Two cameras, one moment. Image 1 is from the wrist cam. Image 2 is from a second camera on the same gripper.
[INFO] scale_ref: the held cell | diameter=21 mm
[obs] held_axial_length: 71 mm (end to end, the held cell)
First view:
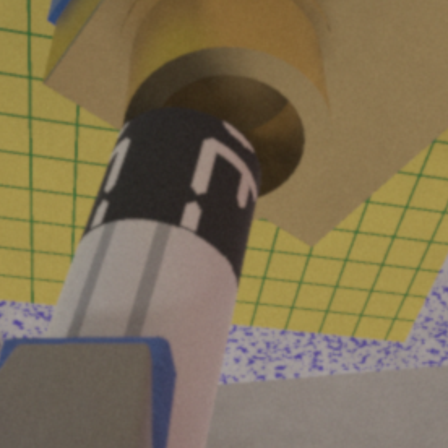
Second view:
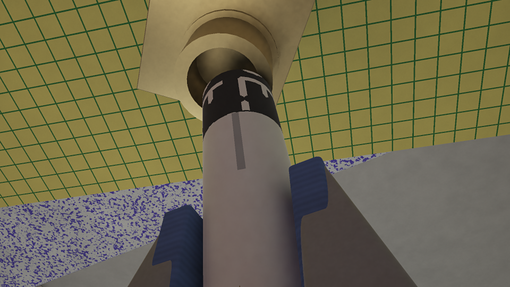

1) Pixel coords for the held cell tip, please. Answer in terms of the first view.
[188, 166]
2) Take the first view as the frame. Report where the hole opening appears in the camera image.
[228, 143]
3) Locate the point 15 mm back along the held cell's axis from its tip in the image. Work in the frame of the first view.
[166, 243]
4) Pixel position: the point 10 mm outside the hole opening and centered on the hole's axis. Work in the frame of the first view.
[229, 188]
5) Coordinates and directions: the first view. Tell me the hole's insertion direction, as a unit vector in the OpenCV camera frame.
[-0.05, -0.77, 0.64]
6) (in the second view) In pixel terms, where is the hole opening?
[223, 83]
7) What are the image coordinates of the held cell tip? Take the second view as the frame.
[237, 99]
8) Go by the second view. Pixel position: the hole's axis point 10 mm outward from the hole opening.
[219, 97]
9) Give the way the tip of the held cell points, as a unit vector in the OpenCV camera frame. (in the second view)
[-0.11, -0.64, 0.76]
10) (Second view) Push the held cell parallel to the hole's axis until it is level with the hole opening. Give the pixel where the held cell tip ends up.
[238, 97]
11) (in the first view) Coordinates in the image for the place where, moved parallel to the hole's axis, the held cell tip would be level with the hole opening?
[188, 157]
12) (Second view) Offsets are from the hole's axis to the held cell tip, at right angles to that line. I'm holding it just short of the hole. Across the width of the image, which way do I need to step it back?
To the left.
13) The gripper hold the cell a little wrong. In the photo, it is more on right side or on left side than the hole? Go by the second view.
Right side
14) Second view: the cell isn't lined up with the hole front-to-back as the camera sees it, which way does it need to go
forward, toward the camera
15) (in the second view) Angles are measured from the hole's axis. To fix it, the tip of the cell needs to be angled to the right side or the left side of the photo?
It needs to be angled to the right side.
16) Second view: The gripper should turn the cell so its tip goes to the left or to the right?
So the tip goes to the right.
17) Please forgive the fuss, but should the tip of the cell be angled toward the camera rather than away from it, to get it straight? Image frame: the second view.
No
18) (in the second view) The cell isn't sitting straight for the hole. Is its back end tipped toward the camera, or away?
Away
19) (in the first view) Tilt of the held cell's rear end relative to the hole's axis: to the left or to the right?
Left
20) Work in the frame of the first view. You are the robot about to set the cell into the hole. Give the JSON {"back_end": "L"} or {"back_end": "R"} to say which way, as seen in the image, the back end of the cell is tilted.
{"back_end": "L"}
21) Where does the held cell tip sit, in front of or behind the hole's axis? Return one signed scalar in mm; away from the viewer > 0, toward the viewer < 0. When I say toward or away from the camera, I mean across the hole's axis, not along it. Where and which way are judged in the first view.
+2.7
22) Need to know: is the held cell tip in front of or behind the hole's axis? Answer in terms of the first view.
Behind
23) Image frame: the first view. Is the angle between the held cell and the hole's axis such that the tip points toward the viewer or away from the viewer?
Toward
